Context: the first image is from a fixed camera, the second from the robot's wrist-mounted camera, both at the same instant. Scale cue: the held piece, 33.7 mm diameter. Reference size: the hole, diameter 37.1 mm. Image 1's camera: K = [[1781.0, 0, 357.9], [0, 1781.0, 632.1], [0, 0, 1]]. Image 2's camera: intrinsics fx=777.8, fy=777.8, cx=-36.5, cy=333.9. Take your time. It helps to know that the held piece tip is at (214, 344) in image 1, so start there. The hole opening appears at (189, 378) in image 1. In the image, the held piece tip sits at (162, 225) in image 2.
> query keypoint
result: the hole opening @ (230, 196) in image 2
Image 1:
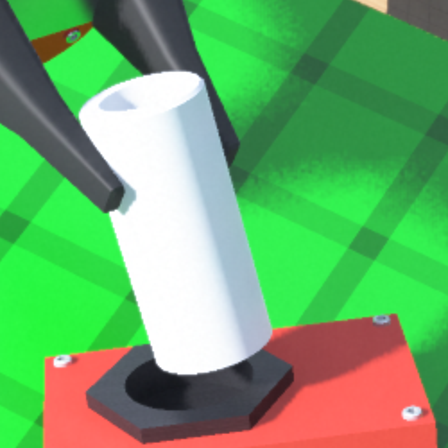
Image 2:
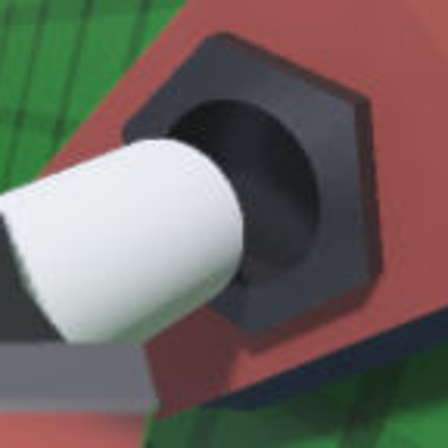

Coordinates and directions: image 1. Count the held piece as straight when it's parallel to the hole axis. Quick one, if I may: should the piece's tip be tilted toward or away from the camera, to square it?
Away
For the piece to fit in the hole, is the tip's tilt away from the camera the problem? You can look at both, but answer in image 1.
No
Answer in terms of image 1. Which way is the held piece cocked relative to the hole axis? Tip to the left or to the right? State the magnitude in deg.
Right, 8°
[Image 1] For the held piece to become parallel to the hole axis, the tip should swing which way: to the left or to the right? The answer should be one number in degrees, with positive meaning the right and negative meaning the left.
-8
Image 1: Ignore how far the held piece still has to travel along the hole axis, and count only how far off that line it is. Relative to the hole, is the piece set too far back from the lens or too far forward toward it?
Too far forward toward the lens, 2 mm.
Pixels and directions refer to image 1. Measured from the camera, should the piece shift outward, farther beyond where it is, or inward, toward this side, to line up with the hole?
Outward
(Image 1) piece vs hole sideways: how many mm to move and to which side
8 mm, left
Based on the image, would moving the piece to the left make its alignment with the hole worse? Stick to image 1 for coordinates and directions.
No
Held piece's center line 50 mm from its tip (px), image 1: (164, 176)
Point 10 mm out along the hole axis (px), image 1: (184, 347)
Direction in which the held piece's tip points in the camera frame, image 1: [0.22, 0.80, 0.55]
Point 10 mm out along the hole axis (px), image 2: (196, 213)
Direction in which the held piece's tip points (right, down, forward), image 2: [0.72, -0.37, 0.59]
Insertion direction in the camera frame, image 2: [0.80, -0.39, 0.46]
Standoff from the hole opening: 11 mm
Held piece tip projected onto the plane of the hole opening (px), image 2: (199, 208)
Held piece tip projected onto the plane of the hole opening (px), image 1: (218, 378)
